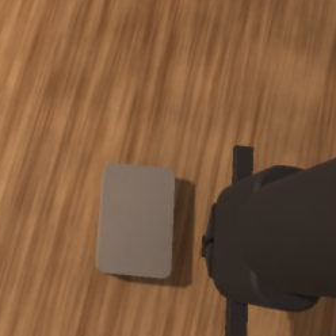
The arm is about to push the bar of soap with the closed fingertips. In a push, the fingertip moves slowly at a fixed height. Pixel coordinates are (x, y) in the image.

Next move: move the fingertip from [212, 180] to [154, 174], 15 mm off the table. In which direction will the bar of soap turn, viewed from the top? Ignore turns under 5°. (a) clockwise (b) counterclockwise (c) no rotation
b
